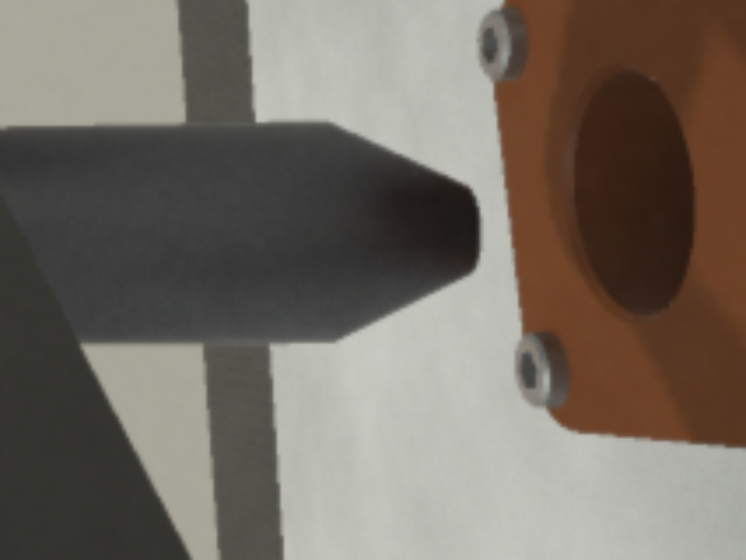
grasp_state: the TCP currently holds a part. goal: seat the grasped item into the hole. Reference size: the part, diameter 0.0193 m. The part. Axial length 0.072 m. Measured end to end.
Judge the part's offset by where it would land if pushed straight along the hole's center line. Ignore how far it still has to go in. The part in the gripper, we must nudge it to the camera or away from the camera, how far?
To the camera, 6.9 mm.
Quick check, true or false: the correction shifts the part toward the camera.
True
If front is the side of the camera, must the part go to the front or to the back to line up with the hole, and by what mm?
To the front, 6.9 mm.
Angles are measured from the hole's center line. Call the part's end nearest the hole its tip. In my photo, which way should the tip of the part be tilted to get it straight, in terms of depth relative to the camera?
Away from the camera
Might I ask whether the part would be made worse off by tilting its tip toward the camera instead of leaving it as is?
Yes
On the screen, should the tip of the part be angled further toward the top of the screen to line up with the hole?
Yes
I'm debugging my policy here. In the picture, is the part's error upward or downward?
Downward
